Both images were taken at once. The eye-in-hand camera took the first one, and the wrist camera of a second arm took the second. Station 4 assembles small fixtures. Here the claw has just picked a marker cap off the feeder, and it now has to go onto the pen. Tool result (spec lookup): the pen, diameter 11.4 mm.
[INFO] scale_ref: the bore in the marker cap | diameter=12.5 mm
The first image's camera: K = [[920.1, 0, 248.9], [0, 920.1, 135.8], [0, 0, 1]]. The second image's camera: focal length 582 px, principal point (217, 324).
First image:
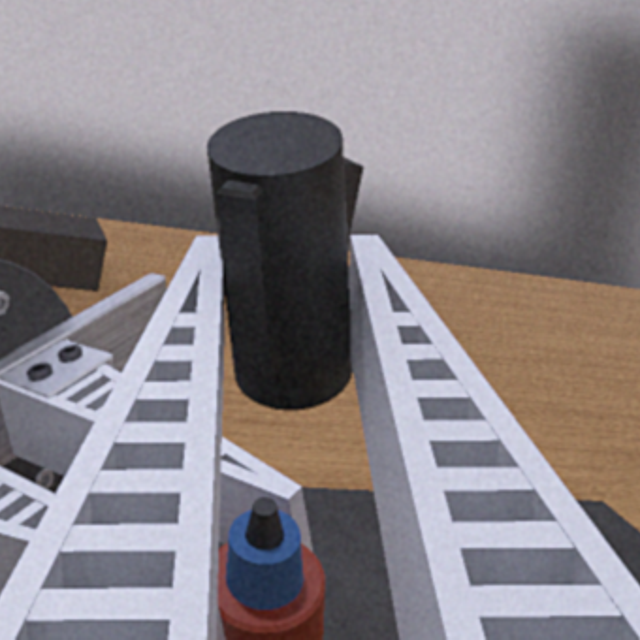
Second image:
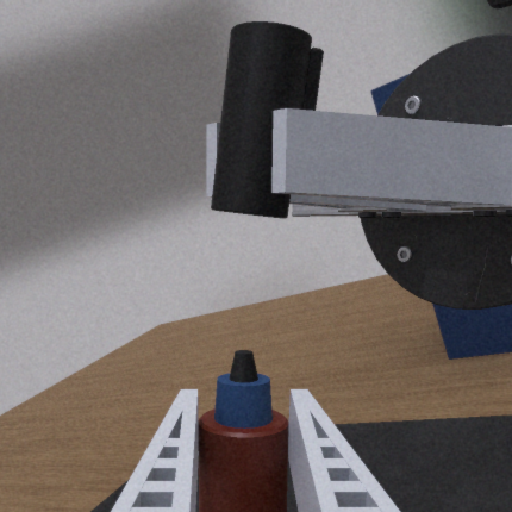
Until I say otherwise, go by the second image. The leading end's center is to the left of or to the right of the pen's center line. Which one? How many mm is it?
right, 0.7 mm
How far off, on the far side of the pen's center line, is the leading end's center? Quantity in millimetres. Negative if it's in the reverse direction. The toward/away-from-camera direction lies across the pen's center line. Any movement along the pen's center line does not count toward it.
+5.3
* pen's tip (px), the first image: (264, 506)
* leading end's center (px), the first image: (293, 369)
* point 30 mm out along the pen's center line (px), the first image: (265, 324)
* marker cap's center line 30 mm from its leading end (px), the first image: (276, 159)
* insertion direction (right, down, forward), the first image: [0.00, 0.92, 0.38]
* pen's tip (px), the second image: (243, 351)
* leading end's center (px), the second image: (248, 214)
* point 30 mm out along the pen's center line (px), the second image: (245, 192)
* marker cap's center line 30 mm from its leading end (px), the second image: (269, 49)
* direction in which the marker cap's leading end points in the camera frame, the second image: [-0.12, 0.98, 0.18]
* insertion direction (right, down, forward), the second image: [0.00, 0.99, 0.17]
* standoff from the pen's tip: 26.1 mm
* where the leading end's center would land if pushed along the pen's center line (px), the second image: (247, 346)
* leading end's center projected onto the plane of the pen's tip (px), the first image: (290, 528)
